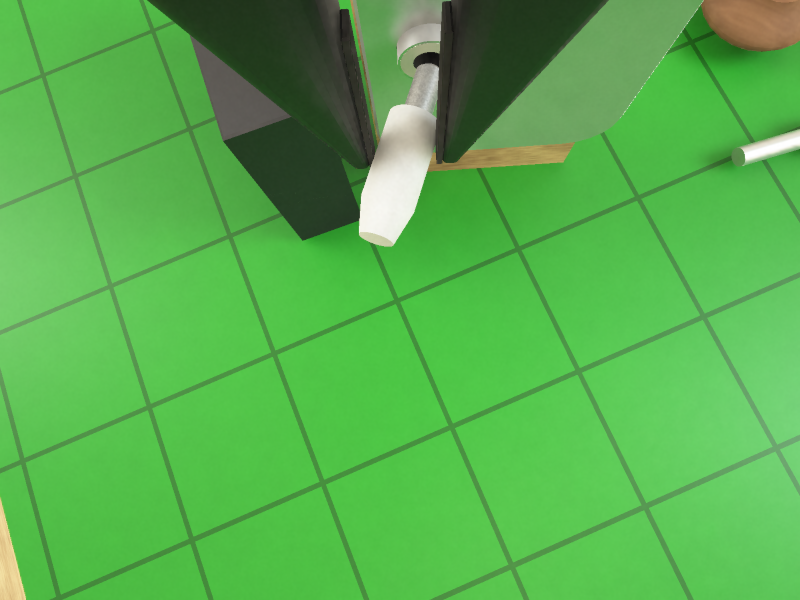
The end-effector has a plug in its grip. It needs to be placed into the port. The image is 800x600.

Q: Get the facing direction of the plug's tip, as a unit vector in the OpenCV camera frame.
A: [0.29, -0.94, 0.17]
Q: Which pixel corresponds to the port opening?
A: (428, 62)
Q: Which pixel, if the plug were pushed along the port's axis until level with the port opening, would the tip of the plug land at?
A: (430, 52)
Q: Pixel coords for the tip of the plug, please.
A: (431, 70)
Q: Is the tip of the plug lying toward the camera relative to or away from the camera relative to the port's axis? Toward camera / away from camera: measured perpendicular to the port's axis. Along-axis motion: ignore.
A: Toward
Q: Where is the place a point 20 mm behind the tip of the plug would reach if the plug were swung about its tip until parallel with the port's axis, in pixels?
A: (438, 168)
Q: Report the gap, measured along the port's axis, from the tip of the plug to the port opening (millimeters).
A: 3.7
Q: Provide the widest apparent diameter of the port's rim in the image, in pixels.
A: 32
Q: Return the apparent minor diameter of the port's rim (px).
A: 20
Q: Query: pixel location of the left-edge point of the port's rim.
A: (413, 63)
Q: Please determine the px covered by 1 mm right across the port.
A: 5.1
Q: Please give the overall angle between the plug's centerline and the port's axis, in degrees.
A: 20
